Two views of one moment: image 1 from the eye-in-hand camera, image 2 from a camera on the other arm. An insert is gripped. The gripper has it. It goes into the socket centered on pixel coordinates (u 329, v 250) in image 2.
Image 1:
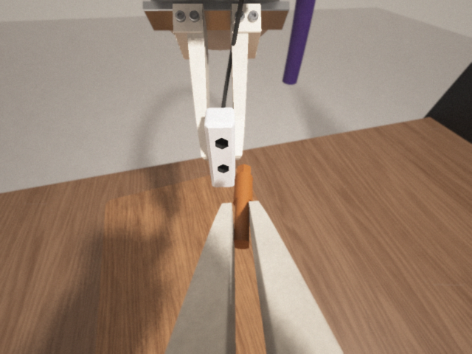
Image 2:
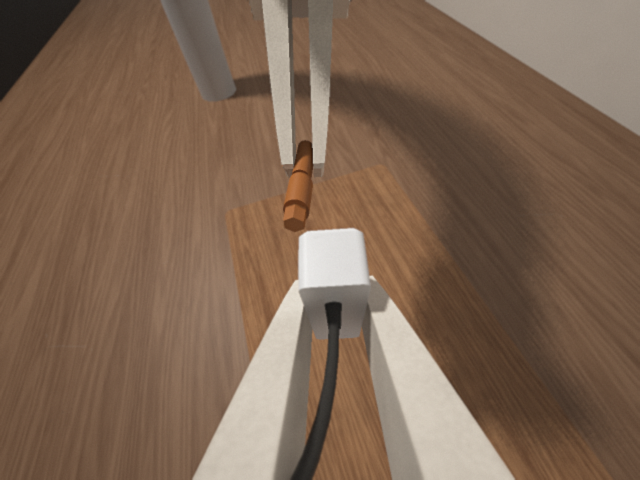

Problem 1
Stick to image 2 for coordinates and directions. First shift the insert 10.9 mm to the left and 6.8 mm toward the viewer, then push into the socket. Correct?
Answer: No. That move goes the wrong way. Swing the insert's tail end 6° to the left and 6° toward the viewer, pivoting on its leading end. Roll it 4° clockwise, as seen from its tail end. Move the insert 10.9 mm to the right and 6.8 mm toward the viewer. Then slide it straight in.
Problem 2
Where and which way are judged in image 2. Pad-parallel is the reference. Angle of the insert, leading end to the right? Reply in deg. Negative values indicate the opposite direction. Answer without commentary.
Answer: -6
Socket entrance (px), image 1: (221,143)
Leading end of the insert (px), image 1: (244,168)
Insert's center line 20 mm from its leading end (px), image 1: (242,201)
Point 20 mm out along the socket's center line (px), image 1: (221,169)
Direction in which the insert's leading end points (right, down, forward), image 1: [0.05, -0.82, 0.57]
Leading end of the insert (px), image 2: (293,225)
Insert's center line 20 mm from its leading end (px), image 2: (300,185)
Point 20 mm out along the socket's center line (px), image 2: (326,196)
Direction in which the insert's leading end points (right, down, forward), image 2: [-0.07, 0.78, -0.62]
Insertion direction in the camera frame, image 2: [0.03, 0.85, -0.53]
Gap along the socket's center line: 13.8 mm
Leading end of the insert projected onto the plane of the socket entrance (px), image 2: (293,261)
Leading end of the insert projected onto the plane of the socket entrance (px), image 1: (242,151)
